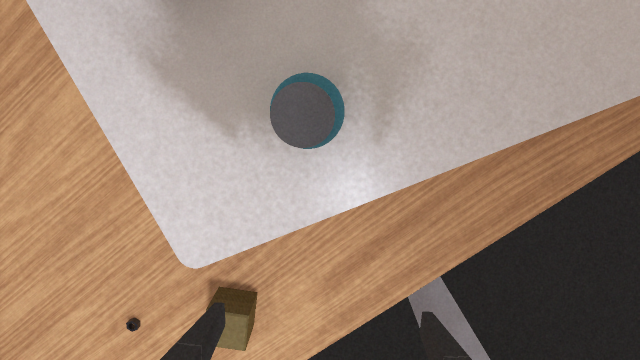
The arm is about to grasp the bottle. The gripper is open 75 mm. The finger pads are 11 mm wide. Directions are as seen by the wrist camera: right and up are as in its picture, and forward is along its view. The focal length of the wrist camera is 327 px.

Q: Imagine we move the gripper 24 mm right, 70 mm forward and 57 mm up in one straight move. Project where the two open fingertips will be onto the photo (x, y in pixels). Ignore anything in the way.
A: [298, 169] and [424, 174]

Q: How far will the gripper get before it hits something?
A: All the way
